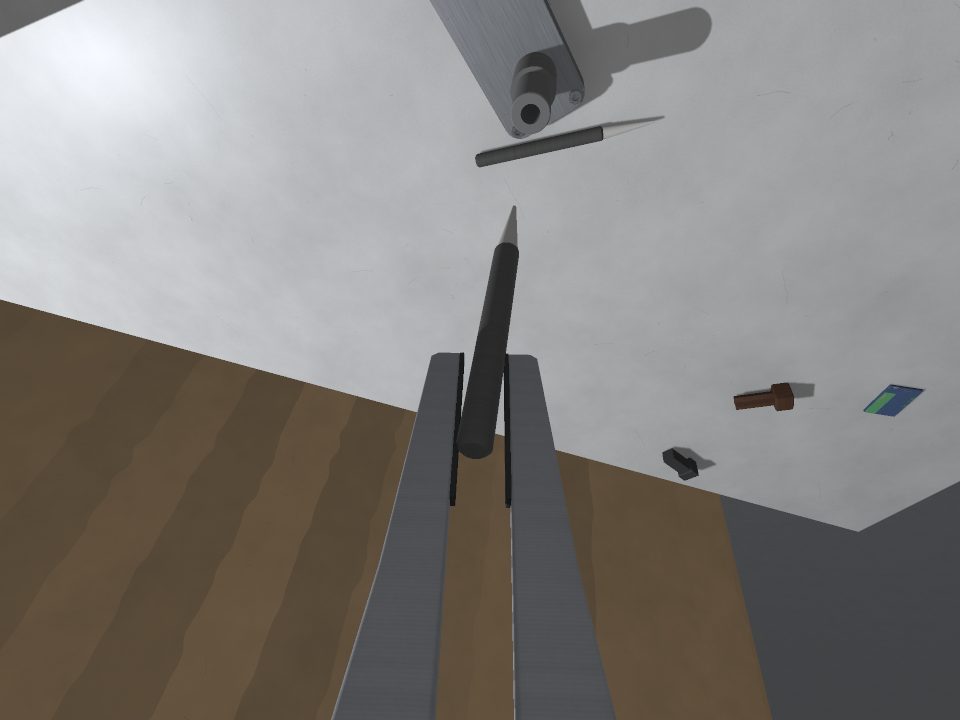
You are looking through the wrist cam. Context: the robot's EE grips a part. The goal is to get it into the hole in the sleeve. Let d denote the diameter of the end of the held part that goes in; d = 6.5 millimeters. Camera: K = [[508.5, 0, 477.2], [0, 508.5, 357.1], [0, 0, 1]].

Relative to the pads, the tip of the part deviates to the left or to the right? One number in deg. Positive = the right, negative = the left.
6

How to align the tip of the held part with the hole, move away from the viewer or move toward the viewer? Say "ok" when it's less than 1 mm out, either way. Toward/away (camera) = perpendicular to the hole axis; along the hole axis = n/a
Toward

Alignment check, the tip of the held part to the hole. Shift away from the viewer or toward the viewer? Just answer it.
Toward

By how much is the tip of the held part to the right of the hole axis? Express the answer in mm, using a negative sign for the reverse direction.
-1.6

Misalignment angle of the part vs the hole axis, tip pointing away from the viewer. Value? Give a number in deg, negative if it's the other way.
1

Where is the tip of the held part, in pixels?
(514, 207)

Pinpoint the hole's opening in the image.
(530, 114)

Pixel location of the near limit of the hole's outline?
(531, 103)

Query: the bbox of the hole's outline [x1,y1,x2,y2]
[520, 103, 540, 124]

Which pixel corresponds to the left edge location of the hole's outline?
(520, 113)

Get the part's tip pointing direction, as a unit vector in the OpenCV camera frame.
[0.13, -0.70, 0.70]

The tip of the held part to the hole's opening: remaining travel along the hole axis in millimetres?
71.2 mm

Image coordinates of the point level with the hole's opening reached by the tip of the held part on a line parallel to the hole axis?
(525, 123)

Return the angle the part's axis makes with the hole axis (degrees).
1°

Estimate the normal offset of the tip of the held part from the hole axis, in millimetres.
4.2 mm
